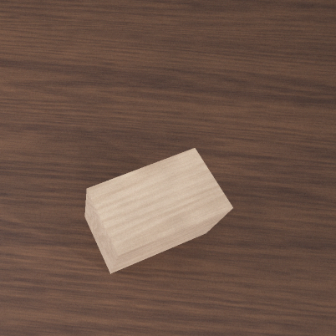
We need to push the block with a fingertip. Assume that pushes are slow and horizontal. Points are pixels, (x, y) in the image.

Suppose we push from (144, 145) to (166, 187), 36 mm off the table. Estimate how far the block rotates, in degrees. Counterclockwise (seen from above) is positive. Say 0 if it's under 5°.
-30
